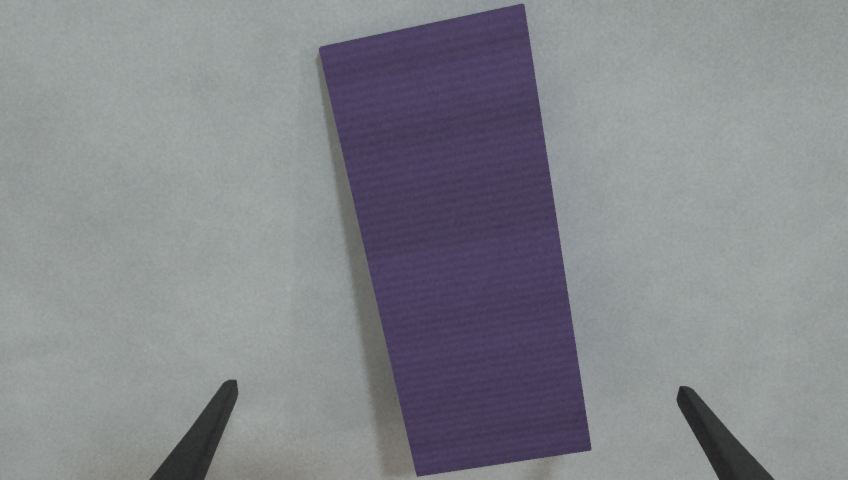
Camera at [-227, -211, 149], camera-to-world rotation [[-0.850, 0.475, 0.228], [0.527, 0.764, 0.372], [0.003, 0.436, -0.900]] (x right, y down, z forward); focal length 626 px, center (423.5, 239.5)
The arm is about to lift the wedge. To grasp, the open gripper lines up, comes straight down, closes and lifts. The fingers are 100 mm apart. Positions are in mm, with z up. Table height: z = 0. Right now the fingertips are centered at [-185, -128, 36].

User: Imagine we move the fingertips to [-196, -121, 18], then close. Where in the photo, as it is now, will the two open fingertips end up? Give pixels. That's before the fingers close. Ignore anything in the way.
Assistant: [310, 339] and [703, 345]

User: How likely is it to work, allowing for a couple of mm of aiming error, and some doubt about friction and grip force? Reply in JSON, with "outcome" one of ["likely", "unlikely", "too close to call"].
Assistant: {"outcome": "too close to call"}
